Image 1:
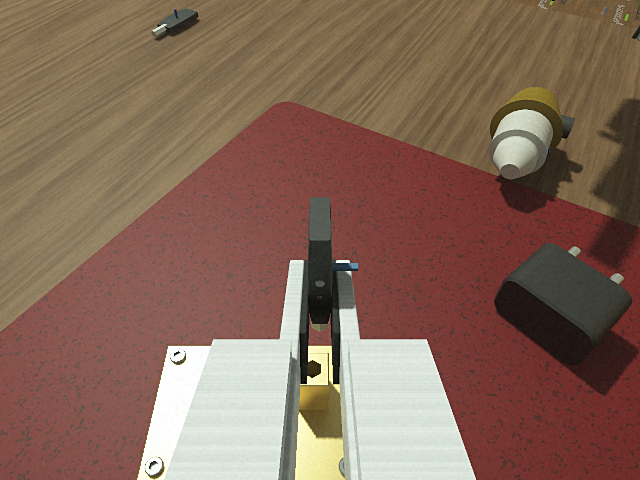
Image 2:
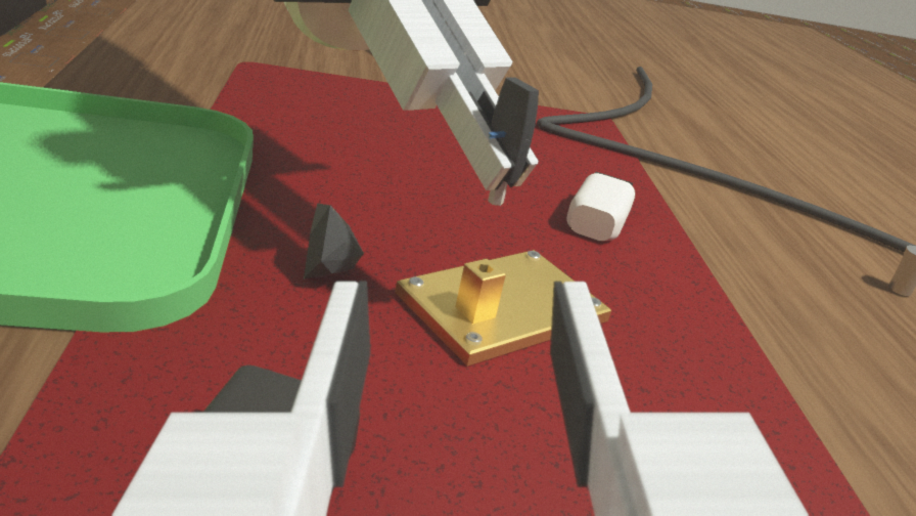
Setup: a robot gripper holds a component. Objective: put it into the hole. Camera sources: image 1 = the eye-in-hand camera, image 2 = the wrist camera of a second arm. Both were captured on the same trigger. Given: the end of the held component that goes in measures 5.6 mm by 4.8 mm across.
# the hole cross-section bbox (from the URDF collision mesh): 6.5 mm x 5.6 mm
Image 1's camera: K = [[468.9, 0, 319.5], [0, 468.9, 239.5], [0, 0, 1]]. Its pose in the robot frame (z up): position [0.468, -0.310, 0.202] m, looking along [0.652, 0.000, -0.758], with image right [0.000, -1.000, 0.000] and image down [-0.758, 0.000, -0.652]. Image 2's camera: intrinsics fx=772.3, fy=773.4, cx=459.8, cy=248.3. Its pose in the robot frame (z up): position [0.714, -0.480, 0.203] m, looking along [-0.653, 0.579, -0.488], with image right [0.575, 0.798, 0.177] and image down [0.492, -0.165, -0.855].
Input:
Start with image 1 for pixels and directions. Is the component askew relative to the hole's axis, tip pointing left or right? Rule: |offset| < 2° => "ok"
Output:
ok
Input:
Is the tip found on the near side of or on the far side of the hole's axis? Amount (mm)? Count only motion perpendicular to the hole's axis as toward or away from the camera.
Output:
0.1 mm to the far side
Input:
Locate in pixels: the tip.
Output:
[319, 323]
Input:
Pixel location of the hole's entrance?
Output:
[312, 368]
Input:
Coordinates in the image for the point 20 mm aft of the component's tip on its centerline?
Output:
[319, 282]
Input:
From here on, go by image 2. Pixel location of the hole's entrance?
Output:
[485, 268]
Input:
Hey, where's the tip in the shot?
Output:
[495, 202]
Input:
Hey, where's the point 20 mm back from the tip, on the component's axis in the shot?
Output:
[507, 149]
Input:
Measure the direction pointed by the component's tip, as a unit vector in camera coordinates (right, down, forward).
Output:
[-0.18, 0.85, 0.49]
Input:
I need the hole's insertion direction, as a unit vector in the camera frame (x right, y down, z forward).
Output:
[-0.18, 0.85, 0.49]
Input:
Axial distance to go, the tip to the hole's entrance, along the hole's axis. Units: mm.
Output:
28.2 mm
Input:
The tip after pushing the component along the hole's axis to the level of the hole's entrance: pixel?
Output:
[480, 269]
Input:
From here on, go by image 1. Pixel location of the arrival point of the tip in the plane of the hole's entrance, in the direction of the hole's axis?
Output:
[319, 368]
